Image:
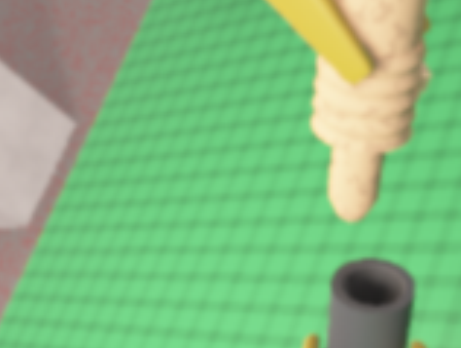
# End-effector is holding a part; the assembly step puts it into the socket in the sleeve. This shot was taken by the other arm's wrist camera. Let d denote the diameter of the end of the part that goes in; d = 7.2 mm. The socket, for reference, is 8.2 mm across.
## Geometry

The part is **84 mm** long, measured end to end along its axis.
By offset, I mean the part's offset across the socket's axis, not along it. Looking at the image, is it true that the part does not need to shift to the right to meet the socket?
No
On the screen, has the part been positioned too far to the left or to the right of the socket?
It has been positioned too far to the left.
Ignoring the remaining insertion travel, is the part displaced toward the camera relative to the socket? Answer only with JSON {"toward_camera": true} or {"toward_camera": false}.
{"toward_camera": false}
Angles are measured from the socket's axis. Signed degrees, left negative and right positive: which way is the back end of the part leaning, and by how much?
+2°
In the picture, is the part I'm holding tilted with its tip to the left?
Yes
